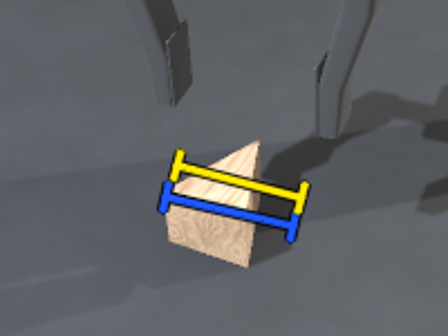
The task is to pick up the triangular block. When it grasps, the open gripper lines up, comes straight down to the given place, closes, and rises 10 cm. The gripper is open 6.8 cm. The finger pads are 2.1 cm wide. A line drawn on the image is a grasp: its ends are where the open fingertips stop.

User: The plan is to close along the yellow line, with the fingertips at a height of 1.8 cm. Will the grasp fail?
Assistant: No.
